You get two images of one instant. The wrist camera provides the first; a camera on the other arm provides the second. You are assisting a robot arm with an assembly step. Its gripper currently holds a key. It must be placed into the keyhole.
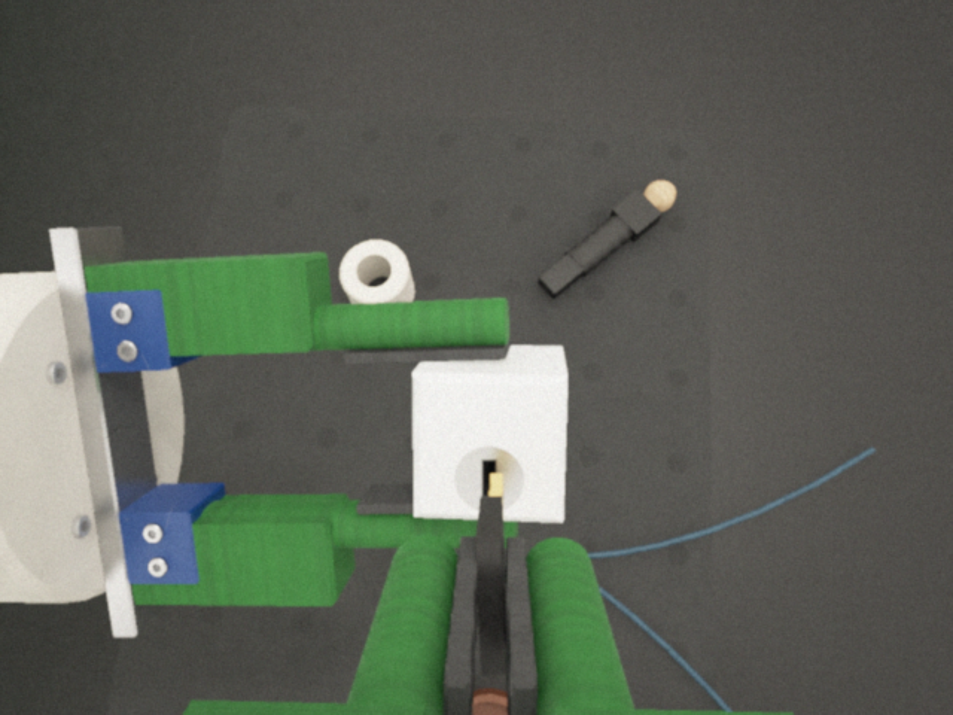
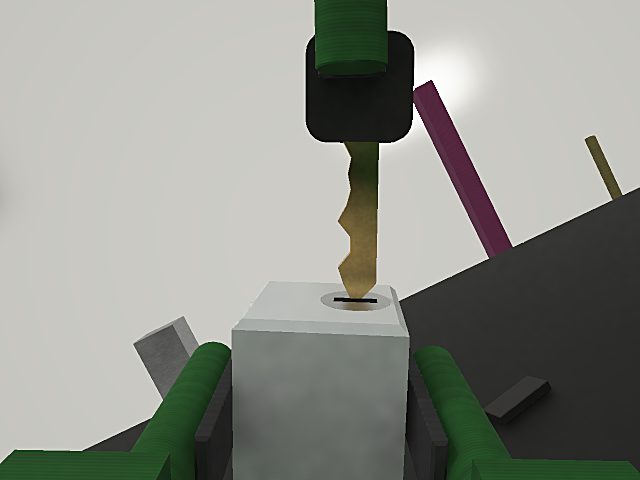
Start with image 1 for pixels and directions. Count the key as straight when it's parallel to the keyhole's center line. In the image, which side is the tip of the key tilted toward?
Left
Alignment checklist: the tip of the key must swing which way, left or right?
right
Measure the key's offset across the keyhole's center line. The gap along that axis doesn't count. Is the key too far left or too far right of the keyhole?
right
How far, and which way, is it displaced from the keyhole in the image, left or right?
1.7 mm right
